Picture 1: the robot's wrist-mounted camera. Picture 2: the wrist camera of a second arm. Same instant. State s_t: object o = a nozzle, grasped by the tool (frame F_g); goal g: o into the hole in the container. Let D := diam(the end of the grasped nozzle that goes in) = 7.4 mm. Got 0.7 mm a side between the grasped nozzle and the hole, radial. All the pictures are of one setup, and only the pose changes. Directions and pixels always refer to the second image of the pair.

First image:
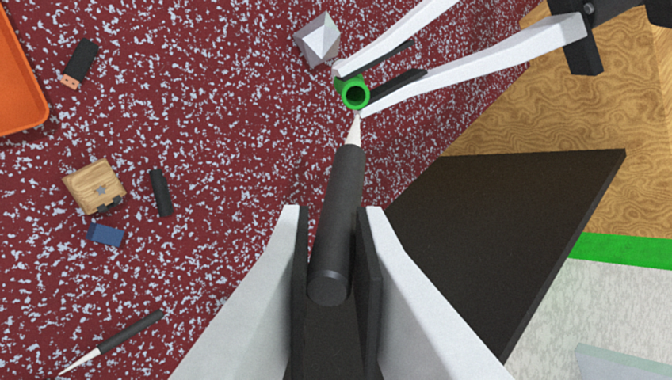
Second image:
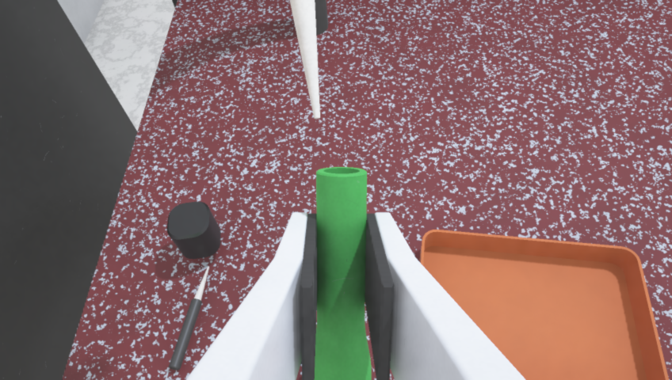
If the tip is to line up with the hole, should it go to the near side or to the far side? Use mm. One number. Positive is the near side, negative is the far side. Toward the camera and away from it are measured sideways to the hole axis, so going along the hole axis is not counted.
3.0
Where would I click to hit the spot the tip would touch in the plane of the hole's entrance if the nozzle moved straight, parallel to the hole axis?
(317, 168)
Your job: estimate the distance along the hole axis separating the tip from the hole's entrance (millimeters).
12.7 mm

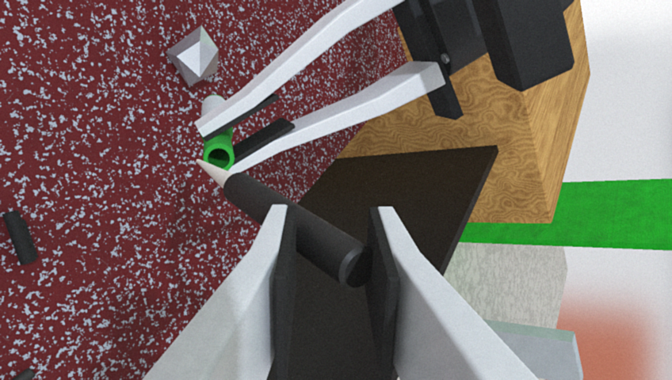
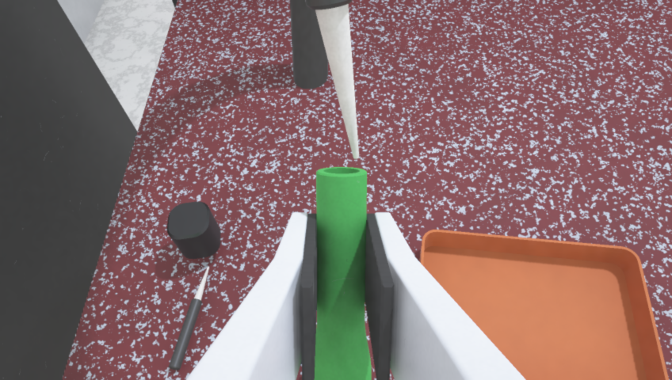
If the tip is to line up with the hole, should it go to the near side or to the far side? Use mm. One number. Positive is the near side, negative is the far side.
7.3
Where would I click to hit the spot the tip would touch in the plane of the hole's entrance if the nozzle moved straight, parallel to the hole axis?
(356, 166)
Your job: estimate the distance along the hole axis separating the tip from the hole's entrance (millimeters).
2.3 mm

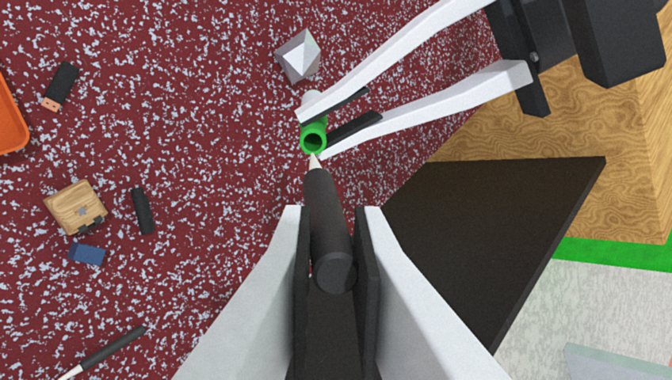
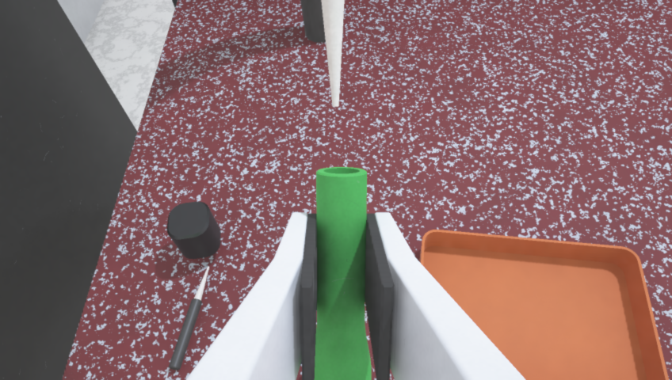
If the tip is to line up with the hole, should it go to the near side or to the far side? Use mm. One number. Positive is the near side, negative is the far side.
1.0
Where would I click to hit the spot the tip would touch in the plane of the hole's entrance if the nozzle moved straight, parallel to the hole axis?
(335, 170)
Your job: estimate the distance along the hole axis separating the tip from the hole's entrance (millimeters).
15.6 mm

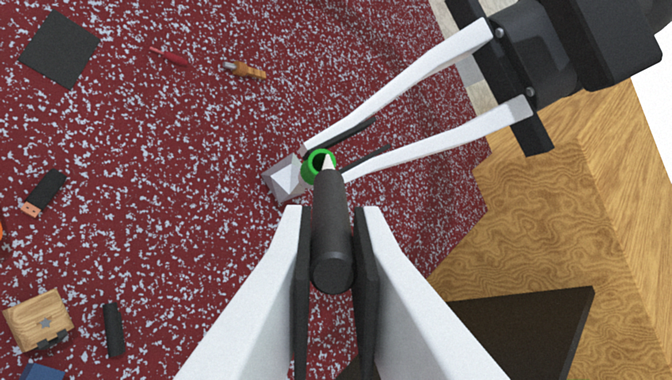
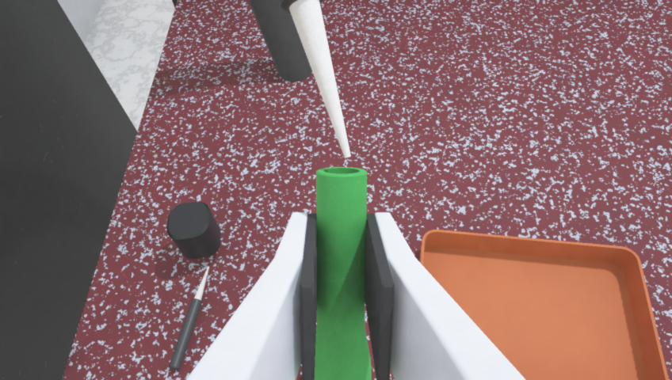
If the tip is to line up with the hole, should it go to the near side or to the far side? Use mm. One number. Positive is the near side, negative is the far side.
-3.2
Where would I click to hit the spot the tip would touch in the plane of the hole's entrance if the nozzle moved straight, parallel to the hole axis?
(347, 172)
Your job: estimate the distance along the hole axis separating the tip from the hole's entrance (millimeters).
3.8 mm
